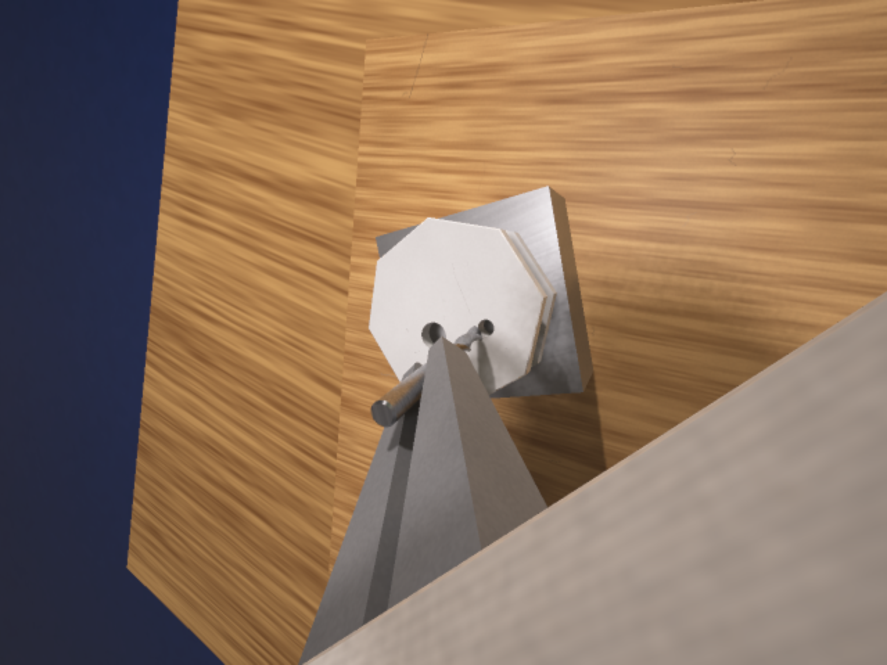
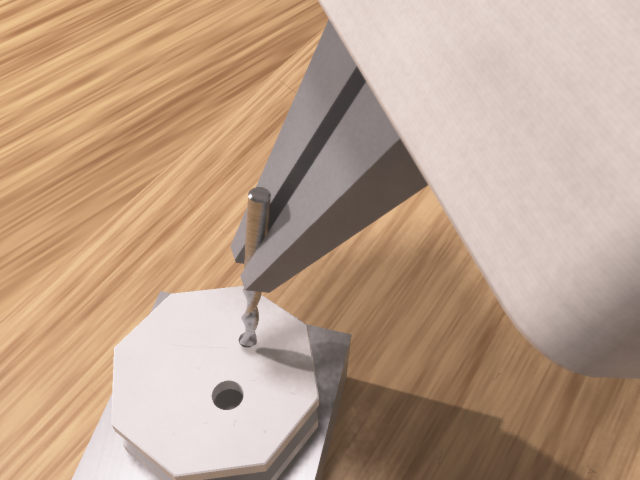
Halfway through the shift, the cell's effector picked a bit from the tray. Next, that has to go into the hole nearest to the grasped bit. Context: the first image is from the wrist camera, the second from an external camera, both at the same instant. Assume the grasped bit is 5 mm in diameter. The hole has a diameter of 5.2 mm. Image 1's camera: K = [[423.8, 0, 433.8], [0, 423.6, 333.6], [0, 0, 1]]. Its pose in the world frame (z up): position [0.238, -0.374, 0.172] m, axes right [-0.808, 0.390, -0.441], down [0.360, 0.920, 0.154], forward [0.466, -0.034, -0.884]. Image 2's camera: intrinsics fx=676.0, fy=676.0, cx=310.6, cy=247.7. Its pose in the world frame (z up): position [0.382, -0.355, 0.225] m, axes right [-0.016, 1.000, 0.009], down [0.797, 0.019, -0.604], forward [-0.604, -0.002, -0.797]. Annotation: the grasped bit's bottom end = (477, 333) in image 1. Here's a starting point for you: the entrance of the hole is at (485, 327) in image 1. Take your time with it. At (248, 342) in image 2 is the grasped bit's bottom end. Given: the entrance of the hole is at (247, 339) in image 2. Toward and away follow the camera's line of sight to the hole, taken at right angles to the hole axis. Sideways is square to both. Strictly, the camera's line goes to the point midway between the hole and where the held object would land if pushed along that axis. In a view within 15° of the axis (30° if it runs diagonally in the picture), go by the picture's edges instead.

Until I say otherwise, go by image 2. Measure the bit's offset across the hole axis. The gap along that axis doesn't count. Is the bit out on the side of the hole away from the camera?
No
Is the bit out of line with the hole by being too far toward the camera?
Yes
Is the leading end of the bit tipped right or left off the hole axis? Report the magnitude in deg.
left, 6°
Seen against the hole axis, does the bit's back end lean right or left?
right
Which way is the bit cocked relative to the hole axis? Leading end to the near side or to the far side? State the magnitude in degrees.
near side, 2°
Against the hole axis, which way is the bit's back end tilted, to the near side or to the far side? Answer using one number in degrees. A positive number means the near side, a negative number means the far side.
-2
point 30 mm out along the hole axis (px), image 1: (444, 345)
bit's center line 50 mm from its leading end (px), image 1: (409, 391)
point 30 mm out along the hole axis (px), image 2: (239, 281)
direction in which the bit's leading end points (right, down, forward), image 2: [-0.11, 0.64, 0.76]
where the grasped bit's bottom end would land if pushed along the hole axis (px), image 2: (248, 346)
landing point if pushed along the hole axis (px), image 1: (480, 332)
